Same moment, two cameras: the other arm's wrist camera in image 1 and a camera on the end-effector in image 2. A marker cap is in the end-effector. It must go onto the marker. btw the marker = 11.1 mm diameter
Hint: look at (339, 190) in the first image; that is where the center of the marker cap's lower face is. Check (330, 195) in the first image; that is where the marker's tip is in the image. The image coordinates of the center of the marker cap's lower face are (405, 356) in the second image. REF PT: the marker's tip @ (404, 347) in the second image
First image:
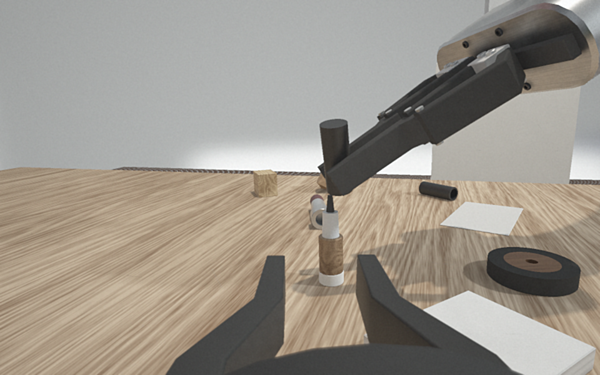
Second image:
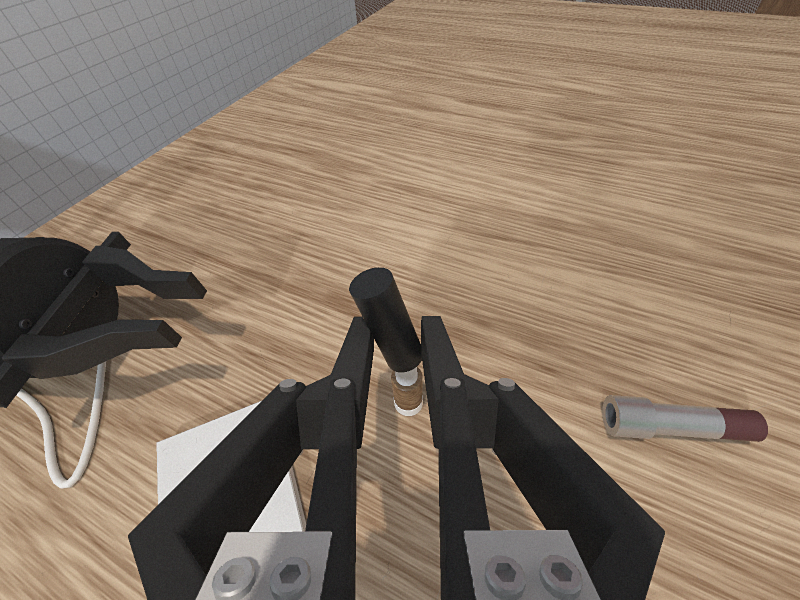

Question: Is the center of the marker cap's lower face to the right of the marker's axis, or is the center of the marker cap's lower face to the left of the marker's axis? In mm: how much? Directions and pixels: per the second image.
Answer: 0.0 mm
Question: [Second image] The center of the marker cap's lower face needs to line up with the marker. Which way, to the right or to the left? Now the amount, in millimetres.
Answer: 0.0 mm
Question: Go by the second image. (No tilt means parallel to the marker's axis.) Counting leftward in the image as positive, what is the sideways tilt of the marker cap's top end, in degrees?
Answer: 14°
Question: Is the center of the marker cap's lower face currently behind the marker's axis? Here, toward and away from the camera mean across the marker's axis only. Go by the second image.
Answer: No
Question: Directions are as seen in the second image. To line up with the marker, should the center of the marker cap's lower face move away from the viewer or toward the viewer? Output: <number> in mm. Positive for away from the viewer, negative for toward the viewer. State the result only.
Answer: 6.5
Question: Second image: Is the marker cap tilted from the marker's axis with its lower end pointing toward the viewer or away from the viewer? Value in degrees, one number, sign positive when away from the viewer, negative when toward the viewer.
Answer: -9
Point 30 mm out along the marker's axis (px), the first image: (329, 148)
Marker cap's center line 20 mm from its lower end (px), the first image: (337, 161)
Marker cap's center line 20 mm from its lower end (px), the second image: (391, 326)
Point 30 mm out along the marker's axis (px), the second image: (401, 307)
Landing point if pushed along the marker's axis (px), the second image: (405, 360)
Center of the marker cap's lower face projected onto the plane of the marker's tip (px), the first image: (339, 194)
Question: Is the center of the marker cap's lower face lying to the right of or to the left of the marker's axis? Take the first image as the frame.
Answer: Right
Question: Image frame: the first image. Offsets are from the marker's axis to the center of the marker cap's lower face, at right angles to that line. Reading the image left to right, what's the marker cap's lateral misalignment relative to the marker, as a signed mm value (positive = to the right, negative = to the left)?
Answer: +6.2 mm
